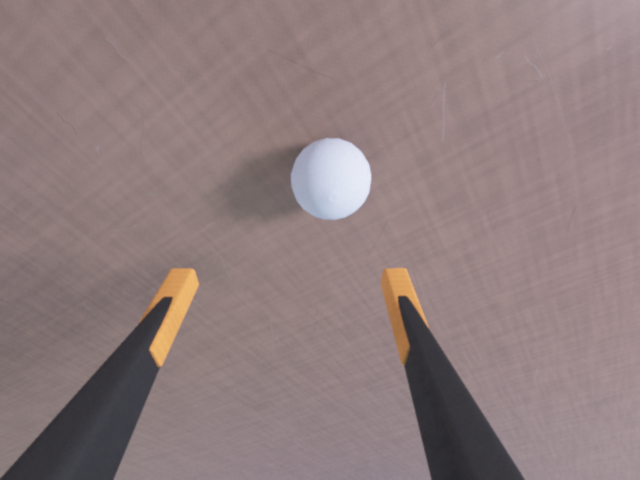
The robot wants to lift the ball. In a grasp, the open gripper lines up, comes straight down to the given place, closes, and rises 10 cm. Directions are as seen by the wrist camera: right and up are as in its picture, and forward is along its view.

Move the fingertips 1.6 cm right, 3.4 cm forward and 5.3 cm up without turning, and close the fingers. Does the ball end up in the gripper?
Yes
